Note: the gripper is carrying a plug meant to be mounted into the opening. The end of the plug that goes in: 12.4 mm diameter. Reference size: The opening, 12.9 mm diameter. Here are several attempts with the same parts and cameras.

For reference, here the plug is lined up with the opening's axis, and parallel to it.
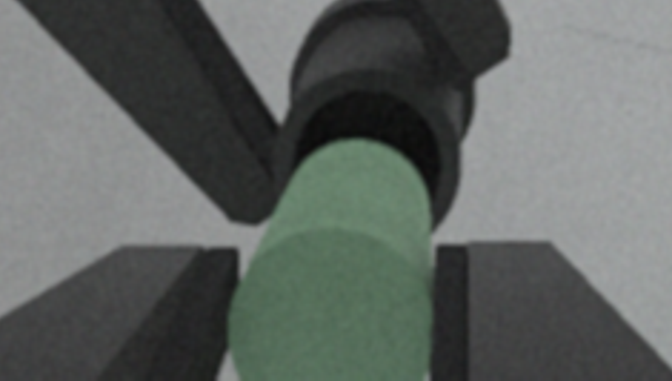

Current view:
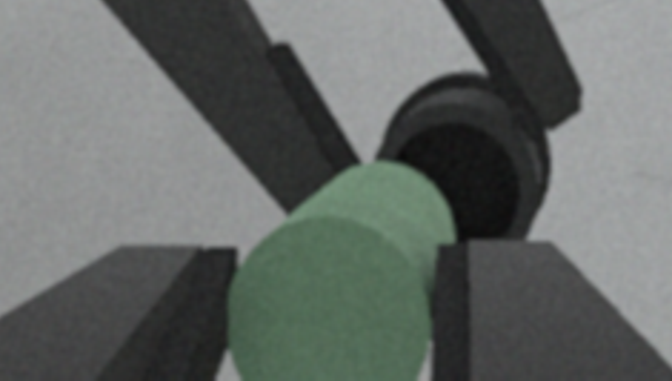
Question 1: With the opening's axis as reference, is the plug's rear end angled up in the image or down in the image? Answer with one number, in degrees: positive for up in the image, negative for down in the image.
-5
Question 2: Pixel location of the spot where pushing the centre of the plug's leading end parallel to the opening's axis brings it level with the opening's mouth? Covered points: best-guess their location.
(411, 190)
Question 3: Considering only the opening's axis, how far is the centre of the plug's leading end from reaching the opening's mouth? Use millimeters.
Unclear from nearly end-on: roughly 19 to 35 mm. A look from the side would help.

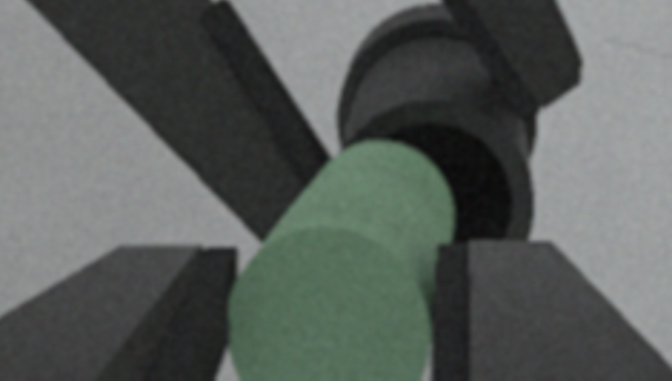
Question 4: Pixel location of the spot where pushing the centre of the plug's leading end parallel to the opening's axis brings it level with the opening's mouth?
(383, 201)
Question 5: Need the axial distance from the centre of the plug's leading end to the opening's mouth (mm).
3.0

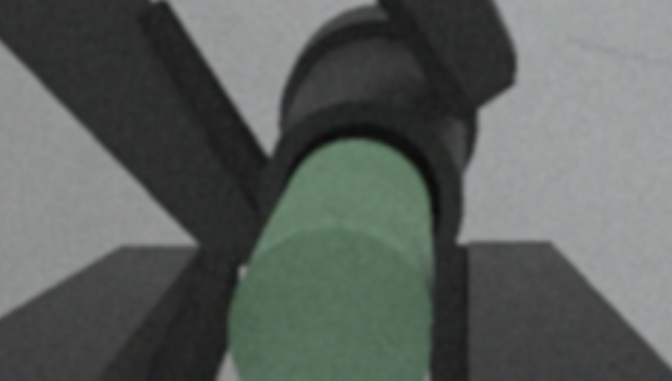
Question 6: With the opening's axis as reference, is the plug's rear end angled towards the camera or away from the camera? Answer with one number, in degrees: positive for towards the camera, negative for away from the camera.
0
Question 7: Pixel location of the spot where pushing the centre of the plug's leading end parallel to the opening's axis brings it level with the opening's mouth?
(359, 201)
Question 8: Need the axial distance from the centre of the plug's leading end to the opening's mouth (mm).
3.0

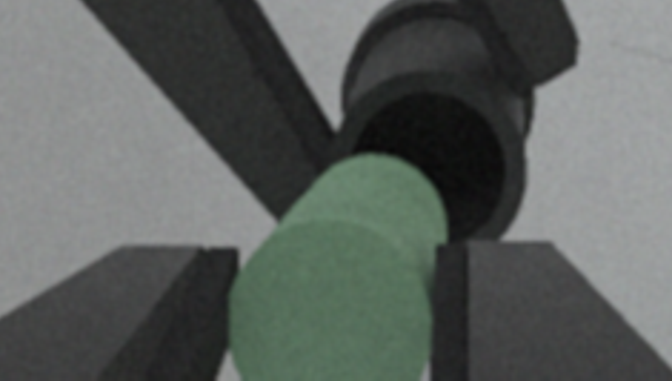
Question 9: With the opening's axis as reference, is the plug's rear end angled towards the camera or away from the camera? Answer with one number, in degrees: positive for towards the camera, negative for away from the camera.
3
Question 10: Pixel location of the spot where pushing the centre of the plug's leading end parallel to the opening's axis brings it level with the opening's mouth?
(380, 200)
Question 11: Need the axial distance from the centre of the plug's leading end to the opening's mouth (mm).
7.5

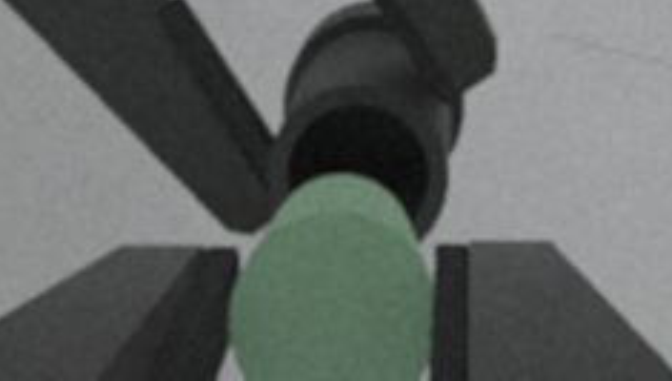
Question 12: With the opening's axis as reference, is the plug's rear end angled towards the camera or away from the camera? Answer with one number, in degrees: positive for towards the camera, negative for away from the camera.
10
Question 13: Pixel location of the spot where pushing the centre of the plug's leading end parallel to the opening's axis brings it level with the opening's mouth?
(357, 176)
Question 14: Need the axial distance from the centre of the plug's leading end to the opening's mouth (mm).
18.7
